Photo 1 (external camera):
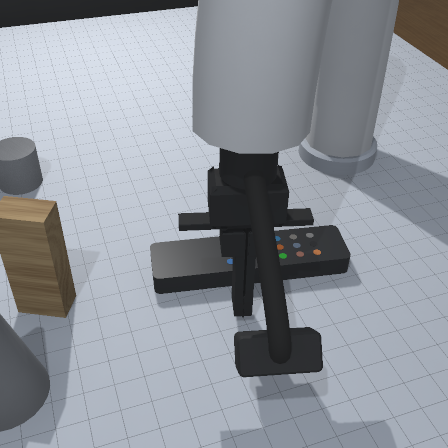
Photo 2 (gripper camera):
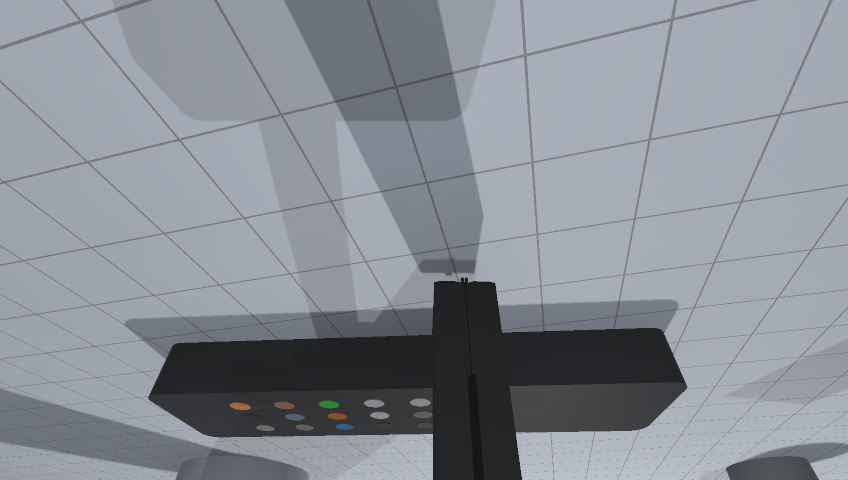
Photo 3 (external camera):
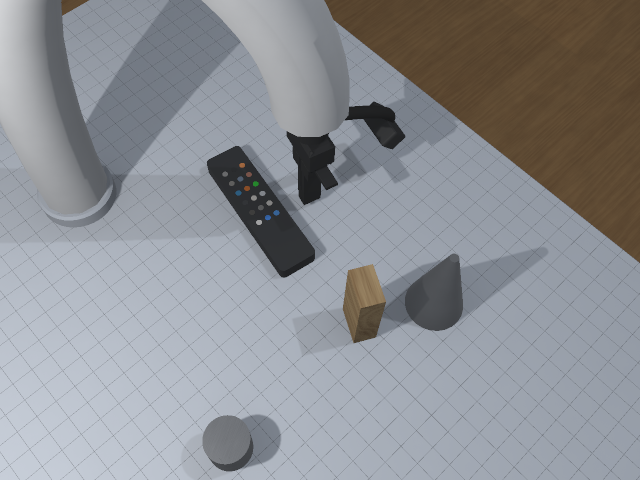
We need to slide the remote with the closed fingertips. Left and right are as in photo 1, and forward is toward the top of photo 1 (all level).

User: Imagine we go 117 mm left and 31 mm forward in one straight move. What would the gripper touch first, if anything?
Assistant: The remote
